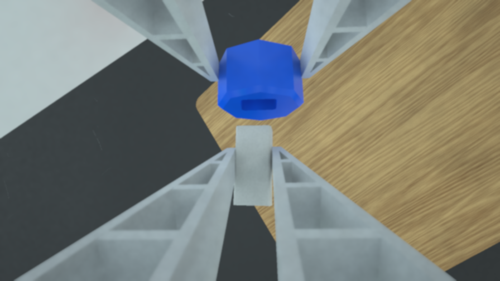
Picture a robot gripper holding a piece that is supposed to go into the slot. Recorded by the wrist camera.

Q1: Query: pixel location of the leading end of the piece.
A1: [254, 128]
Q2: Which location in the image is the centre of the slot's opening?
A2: [258, 105]
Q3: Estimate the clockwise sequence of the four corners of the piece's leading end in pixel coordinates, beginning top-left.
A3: [235, 125], [270, 125], [272, 131], [240, 131]
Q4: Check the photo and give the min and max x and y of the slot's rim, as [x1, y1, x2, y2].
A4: [239, 98, 277, 110]
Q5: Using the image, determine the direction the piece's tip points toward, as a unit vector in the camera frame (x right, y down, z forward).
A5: [0.03, -0.98, 0.20]
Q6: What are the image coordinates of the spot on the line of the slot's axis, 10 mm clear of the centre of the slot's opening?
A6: [259, 124]
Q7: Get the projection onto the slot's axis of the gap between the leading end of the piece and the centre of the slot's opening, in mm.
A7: 11.4
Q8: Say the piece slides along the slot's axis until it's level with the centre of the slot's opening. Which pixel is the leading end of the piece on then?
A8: [254, 106]
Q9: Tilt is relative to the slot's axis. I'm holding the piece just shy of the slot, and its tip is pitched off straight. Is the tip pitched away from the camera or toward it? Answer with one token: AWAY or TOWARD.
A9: TOWARD
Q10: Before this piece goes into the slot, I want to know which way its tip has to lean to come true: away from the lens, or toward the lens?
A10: Away from the lens
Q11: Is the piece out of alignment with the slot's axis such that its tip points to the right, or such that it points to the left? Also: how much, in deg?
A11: 2 deg right
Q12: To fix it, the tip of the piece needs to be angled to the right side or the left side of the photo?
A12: It needs to be angled to the left side.
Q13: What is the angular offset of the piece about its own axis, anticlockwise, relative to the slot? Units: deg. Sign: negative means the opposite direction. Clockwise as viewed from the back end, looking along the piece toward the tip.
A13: 6
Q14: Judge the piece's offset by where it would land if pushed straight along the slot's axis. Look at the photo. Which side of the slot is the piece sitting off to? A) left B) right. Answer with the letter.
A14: A
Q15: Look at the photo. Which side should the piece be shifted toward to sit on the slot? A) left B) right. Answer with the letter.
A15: B
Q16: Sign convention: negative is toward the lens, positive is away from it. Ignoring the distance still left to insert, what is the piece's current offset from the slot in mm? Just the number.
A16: 2.0
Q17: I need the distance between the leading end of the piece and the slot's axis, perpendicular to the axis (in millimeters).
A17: 2.9
